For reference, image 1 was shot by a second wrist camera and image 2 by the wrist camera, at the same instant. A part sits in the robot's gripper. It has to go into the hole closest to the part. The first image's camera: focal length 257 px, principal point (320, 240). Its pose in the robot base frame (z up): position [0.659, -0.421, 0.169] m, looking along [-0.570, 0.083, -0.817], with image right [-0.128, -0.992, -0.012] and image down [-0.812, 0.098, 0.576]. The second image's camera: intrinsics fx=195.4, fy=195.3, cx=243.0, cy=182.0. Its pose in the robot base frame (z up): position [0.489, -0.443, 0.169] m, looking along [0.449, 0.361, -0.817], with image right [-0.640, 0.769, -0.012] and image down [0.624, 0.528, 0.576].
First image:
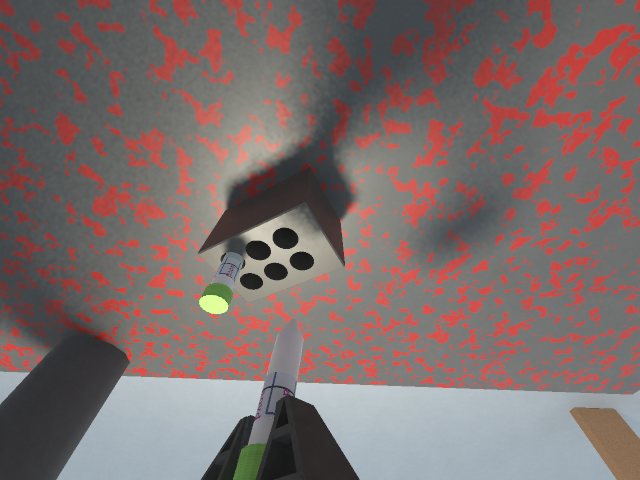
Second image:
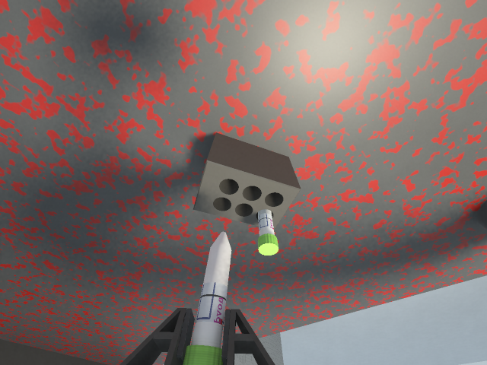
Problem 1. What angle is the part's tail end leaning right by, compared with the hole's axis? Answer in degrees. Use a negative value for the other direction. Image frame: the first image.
-4.1
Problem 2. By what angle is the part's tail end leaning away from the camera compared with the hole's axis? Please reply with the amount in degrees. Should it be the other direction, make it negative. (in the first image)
-6.2
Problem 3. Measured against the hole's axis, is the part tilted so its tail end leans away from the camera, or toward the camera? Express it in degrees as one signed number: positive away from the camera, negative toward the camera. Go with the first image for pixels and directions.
-6.2
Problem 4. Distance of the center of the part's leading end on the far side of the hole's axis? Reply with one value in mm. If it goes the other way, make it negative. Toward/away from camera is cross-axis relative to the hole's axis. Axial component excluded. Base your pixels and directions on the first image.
-0.6
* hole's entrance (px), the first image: (301, 261)
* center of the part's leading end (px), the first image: (293, 320)
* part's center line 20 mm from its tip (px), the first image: (285, 360)
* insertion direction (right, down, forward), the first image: [0.01, -0.58, 0.82]
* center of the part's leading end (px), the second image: (223, 233)
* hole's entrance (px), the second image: (229, 186)
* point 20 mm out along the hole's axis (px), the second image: (226, 204)
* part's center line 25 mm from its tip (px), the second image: (216, 278)
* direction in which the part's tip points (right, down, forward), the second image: [0.06, -0.67, 0.74]
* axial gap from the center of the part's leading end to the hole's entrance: 42.9 mm
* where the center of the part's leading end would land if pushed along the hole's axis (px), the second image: (228, 187)
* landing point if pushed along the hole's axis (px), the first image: (300, 260)
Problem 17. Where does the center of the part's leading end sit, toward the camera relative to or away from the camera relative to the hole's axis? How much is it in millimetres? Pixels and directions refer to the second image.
away, 0.9 mm
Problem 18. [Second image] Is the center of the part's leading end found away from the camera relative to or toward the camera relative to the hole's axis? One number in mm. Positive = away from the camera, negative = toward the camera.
0.9
